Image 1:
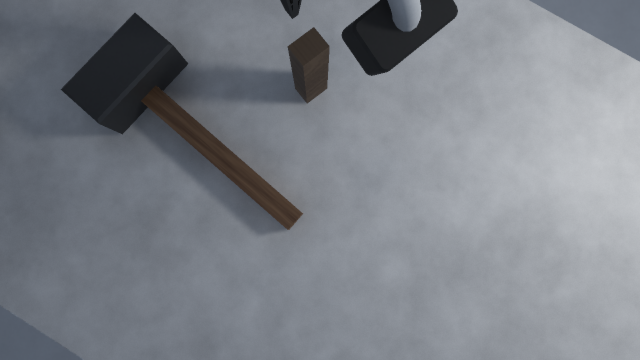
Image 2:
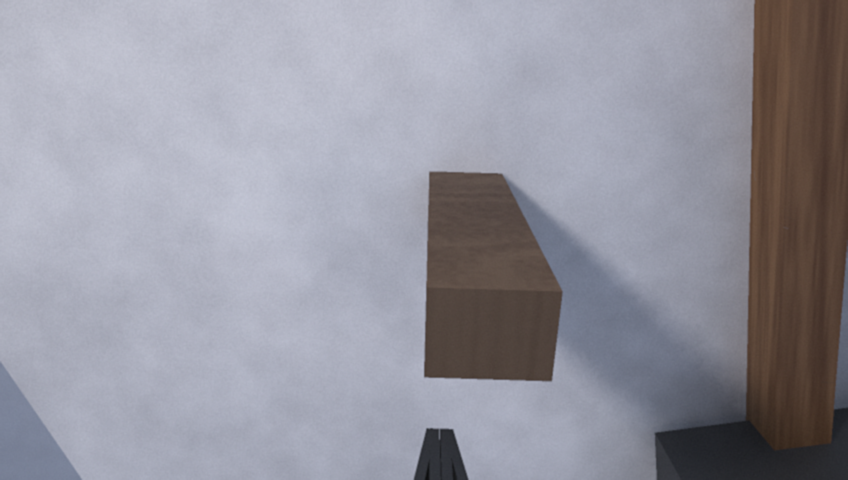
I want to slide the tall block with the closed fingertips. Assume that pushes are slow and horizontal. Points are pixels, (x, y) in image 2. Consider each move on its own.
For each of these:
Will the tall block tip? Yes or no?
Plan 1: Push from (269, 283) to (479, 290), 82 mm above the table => Yes
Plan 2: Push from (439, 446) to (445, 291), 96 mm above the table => Yes
